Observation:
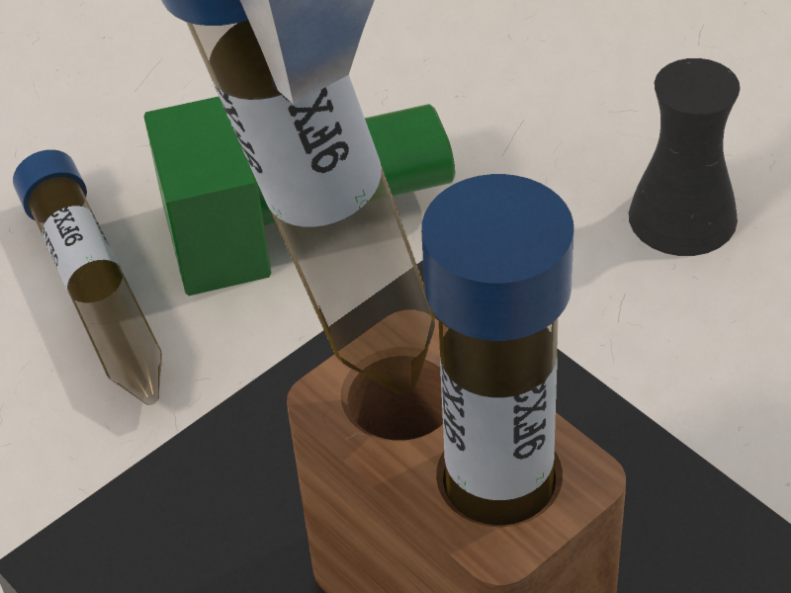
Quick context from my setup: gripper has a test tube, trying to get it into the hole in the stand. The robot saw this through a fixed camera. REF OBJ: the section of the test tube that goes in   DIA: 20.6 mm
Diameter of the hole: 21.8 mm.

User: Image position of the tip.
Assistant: (404, 384)

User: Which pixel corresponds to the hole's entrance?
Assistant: (401, 393)

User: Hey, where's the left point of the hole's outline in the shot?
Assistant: (347, 397)

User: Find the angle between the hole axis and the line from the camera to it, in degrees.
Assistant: 39 degrees

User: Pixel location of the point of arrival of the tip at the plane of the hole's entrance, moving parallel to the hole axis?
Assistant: (405, 396)

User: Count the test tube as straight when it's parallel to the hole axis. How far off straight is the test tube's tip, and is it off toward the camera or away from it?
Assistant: 2°, away from the camera

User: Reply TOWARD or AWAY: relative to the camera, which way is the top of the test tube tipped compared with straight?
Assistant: TOWARD

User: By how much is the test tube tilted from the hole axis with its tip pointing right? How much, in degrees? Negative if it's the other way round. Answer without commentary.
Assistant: 11

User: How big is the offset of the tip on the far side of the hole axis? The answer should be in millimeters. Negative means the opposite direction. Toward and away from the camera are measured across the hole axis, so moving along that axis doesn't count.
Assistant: -1.0

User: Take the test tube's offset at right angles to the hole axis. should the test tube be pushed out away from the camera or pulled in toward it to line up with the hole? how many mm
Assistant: pushed out away from the camera, 1.0 mm

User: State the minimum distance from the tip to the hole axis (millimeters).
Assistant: 1.3 mm
